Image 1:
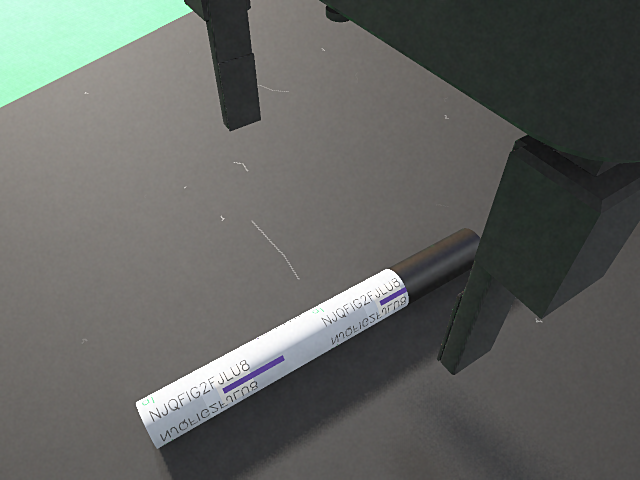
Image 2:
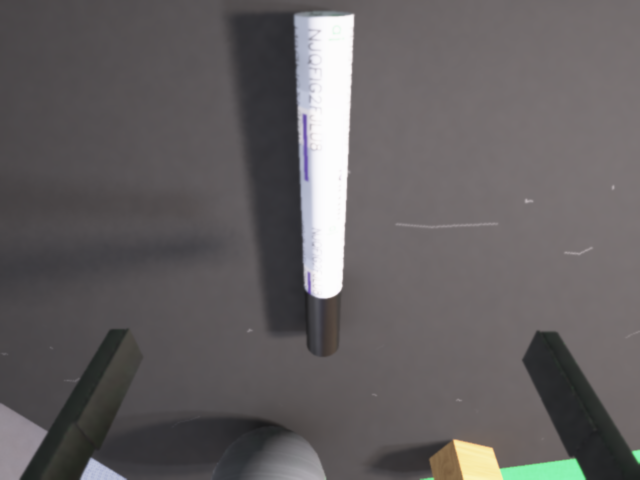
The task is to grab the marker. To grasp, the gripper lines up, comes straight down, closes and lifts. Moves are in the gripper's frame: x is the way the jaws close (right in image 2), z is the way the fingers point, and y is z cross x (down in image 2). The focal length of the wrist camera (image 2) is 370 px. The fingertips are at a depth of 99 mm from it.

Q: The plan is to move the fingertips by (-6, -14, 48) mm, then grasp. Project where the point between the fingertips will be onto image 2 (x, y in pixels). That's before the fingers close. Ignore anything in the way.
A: (311, 207)

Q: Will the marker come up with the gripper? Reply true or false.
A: false

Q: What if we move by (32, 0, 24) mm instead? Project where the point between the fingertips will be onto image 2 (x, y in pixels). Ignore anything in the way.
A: (431, 282)

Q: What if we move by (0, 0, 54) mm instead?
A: (329, 229)

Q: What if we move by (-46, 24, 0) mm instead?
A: (181, 393)

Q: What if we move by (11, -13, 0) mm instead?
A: (374, 311)

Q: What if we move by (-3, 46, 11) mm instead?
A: (321, 397)

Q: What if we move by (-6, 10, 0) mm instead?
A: (309, 366)

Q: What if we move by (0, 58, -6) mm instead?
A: (330, 465)

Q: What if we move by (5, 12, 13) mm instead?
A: (346, 335)
